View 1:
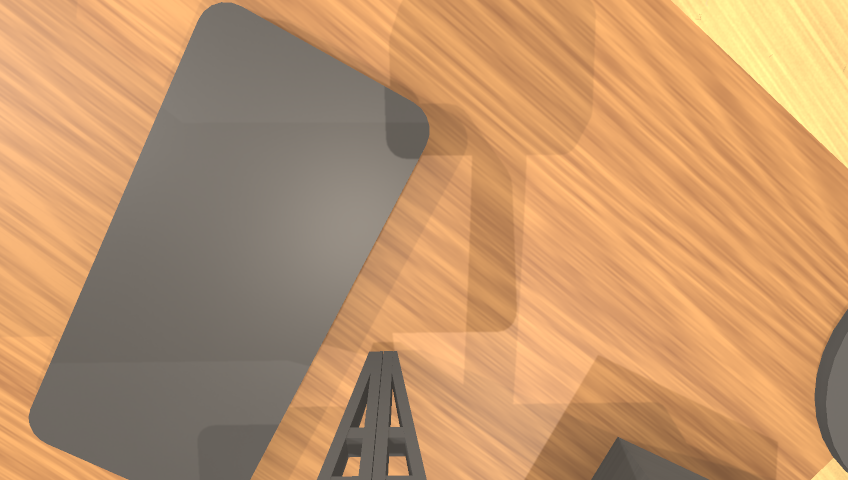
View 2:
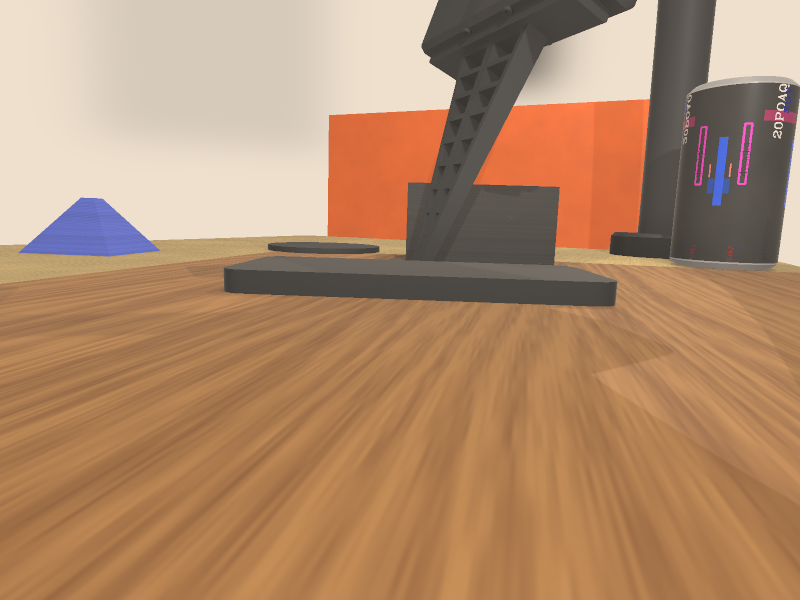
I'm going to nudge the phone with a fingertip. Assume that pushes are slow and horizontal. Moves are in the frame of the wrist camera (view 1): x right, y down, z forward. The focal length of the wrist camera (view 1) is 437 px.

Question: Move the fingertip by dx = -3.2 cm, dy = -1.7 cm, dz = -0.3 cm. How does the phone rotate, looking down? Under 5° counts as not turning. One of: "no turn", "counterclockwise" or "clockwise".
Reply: no turn

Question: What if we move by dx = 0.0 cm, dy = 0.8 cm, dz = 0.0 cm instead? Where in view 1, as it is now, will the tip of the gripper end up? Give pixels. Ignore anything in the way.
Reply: [383, 384]
